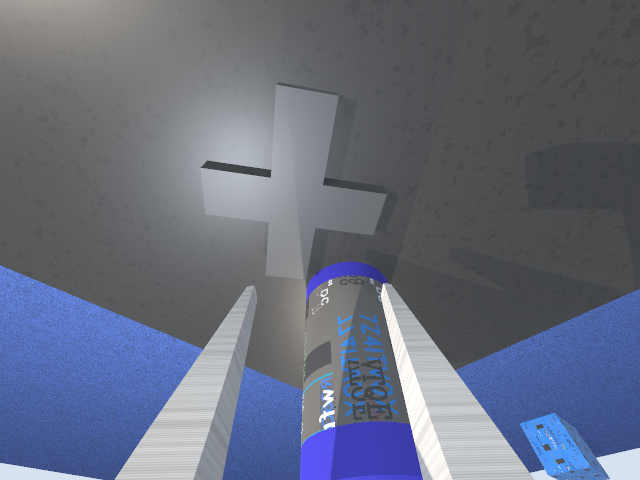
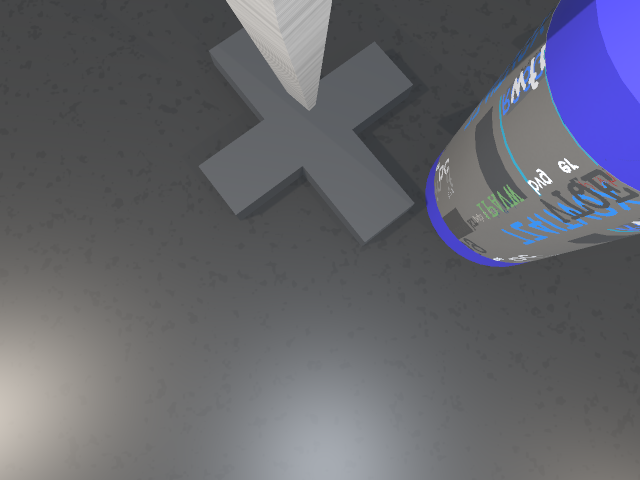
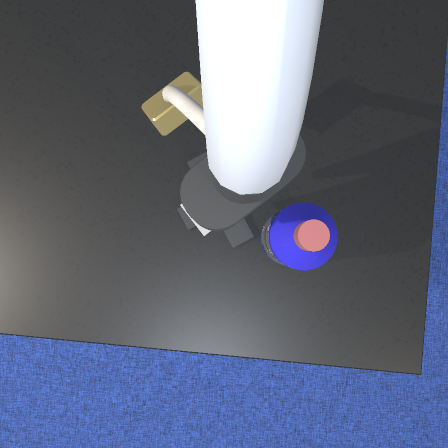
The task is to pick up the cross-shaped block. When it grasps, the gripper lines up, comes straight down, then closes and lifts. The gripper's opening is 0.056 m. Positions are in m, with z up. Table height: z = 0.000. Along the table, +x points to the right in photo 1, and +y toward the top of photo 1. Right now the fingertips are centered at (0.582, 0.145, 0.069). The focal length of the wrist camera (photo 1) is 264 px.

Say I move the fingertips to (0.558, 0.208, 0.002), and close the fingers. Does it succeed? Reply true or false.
false

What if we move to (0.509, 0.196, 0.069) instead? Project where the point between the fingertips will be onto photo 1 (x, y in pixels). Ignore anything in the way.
(95, 182)

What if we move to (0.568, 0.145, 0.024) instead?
(293, 234)

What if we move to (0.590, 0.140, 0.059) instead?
(335, 283)

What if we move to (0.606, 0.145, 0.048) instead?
(365, 259)

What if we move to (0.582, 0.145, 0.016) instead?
(318, 226)

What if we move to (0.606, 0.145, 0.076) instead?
(375, 303)

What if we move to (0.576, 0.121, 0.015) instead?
(308, 256)
